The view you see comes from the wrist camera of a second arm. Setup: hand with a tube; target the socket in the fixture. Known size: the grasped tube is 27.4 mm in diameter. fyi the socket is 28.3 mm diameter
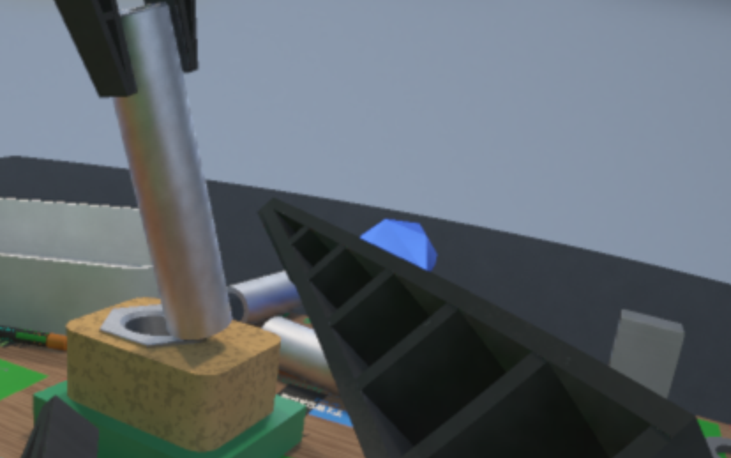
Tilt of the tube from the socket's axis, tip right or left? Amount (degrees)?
Right, 14°

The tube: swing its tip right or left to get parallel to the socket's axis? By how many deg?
Left, 14°

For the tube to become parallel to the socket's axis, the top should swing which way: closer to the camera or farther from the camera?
Farther

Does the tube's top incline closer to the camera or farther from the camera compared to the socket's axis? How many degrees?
Closer, 8°

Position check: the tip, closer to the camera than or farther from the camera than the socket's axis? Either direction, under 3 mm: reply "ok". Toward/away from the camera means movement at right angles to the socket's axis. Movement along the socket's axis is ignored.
Closer

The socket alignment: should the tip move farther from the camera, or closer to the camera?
Farther

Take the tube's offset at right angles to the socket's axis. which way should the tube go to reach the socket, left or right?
left

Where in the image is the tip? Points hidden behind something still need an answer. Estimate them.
[199, 322]

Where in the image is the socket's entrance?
[156, 322]

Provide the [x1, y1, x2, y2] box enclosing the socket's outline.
[124, 311, 189, 334]

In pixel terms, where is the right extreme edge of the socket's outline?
[189, 324]

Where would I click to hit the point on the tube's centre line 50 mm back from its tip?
[175, 210]

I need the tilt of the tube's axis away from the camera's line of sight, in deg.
62°

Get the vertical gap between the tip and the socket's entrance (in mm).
6.1 mm

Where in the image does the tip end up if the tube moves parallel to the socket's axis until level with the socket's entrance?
[198, 336]
